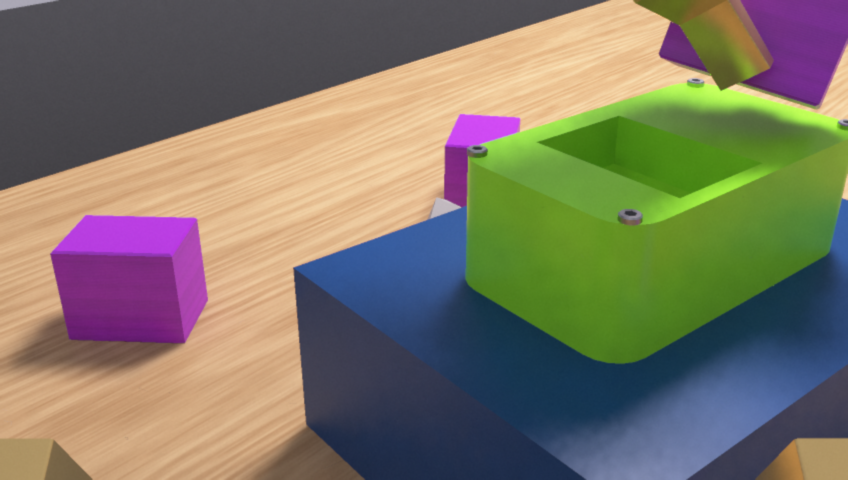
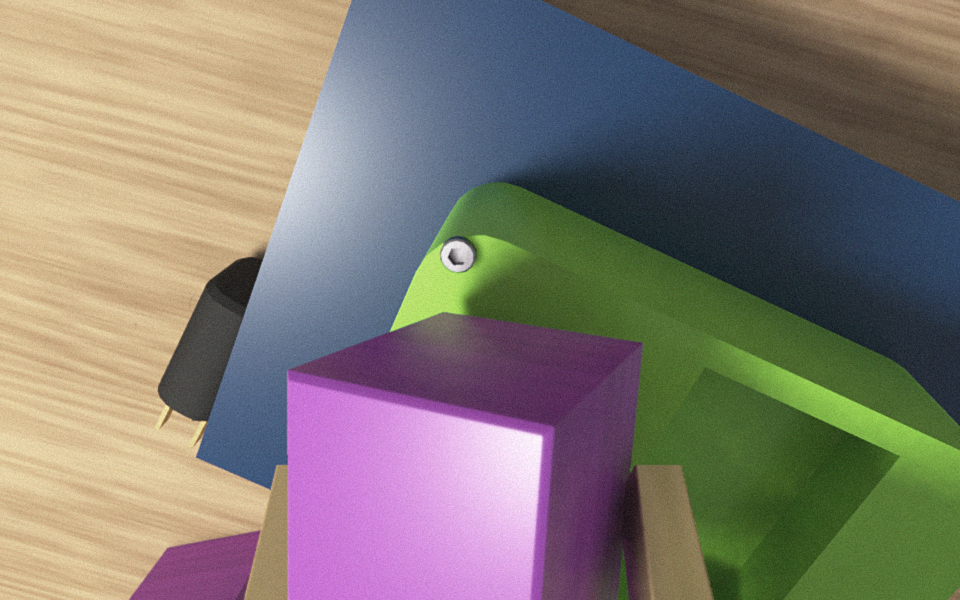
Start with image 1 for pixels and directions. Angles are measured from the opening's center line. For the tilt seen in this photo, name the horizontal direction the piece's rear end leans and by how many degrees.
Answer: Right, 13°

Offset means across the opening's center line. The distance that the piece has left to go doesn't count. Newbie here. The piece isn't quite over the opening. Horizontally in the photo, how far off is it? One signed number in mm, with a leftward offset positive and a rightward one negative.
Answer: -25.0 mm

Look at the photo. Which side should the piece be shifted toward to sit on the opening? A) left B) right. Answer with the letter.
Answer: A

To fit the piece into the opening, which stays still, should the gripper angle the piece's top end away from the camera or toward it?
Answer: Angle the top end 17 degrees toward the camera.

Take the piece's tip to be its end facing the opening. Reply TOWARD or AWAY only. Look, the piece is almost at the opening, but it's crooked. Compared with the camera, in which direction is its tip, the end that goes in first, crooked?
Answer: TOWARD

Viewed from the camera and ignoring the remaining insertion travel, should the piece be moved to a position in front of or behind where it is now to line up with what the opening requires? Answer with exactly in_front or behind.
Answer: in_front

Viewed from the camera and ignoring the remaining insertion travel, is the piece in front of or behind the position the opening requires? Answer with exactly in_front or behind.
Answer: behind

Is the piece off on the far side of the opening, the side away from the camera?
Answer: Yes
